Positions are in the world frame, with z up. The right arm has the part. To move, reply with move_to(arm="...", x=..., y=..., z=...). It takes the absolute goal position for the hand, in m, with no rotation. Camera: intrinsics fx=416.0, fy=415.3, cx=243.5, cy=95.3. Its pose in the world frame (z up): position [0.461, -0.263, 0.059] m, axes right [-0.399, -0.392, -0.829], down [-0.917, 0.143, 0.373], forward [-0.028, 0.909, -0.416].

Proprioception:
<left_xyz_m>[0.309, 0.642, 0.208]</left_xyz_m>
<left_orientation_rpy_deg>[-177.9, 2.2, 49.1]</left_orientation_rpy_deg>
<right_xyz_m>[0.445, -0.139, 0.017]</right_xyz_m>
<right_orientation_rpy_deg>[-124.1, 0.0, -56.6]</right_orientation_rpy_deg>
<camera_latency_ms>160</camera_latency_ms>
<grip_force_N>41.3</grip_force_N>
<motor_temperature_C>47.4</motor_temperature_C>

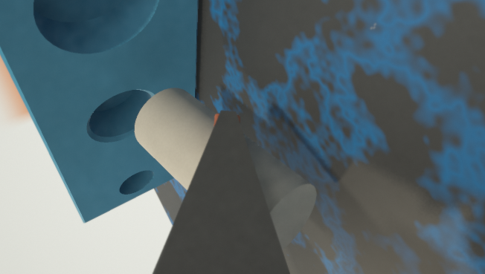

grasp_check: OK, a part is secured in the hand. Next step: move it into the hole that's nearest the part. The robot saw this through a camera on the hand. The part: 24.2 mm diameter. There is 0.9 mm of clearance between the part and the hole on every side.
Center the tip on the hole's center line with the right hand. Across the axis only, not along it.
move_to(arm="right", x=0.437, y=-0.127, z=0.026)
